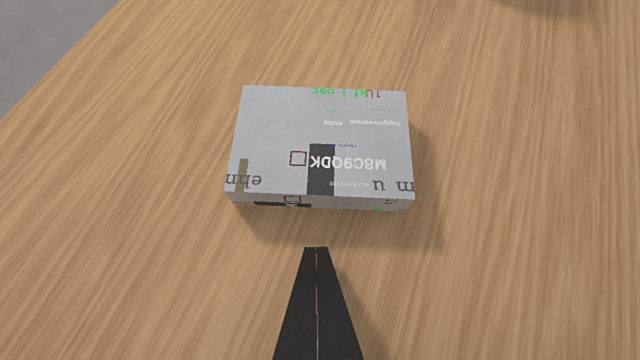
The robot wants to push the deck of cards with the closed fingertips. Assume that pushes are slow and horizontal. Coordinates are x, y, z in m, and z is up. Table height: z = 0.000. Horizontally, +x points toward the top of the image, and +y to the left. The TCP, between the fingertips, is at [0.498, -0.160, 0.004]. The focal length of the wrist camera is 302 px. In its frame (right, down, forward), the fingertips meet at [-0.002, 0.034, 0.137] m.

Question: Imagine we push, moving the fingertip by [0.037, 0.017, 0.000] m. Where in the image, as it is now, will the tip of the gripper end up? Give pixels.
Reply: [281, 180]

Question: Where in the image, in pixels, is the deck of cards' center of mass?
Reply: [321, 146]

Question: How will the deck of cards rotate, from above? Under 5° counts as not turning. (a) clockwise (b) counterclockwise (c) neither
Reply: a

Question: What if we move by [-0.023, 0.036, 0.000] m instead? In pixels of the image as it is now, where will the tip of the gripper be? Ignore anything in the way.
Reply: [229, 309]

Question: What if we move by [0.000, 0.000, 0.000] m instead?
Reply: [316, 253]

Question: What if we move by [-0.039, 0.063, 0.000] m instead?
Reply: [158, 354]

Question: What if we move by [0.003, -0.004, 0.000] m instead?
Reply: [325, 247]
